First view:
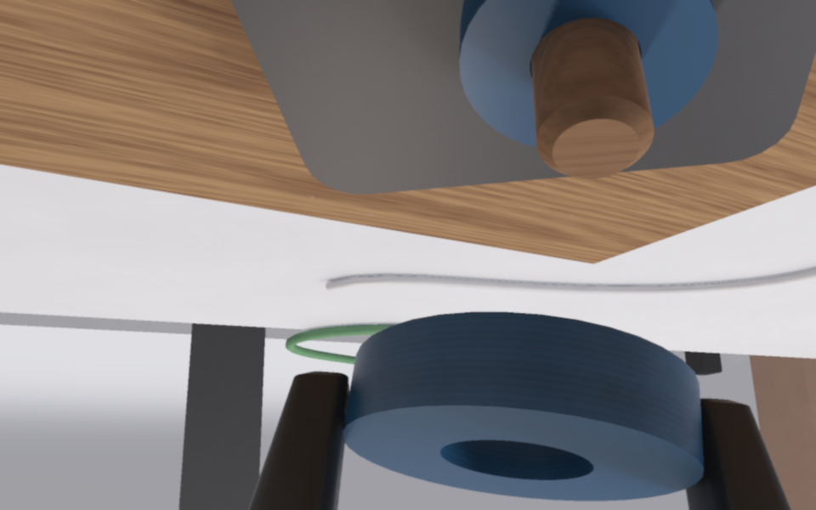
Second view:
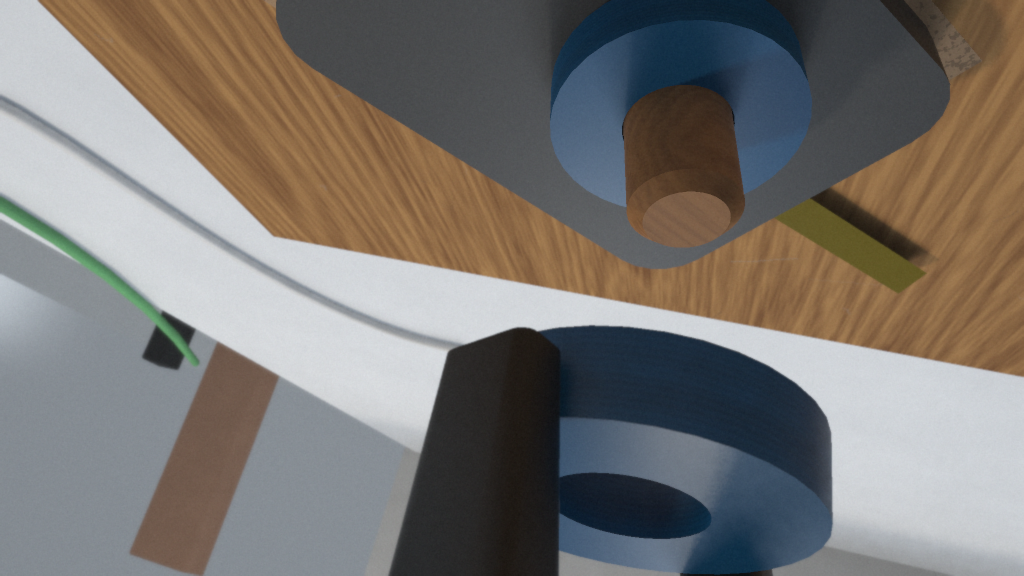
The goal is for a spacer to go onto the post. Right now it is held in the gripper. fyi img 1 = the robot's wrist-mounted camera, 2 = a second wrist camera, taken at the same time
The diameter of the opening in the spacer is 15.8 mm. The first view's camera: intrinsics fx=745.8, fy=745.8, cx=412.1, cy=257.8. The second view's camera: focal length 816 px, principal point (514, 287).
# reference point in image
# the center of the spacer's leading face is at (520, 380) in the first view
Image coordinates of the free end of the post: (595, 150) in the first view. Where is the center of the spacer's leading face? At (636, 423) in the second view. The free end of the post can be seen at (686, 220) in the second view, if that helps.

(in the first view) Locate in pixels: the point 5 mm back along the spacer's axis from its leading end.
(518, 425)

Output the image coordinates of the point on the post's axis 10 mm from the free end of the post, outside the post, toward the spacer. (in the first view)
(603, 209)

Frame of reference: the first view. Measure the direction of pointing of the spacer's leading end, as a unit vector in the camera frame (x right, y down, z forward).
[0.13, -0.88, 0.46]

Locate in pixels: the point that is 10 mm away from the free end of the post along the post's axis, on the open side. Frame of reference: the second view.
(691, 283)

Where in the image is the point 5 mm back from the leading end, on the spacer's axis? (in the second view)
(630, 470)

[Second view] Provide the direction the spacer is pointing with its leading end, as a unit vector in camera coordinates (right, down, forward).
[0.20, -0.81, 0.55]

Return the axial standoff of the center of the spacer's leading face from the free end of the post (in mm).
32.8 mm

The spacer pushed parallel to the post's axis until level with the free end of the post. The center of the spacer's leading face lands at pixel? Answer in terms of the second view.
(627, 182)

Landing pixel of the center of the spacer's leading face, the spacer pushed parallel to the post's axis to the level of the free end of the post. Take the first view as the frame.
(513, 159)

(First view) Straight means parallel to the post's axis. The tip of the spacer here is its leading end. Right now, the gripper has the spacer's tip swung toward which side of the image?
Right

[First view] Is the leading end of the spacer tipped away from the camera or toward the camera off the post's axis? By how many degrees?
Toward, 6°

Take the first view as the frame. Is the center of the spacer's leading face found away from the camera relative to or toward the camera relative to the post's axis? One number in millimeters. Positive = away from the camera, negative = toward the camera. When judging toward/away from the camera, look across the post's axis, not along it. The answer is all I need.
0.1

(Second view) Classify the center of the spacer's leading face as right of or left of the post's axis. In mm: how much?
Left, 7.0 mm

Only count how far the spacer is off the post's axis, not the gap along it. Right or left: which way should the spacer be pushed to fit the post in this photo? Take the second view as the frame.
It should be pushed to the right.

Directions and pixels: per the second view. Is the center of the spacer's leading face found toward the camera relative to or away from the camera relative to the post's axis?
Toward

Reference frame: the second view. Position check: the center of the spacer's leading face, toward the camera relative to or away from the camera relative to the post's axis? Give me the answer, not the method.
Toward
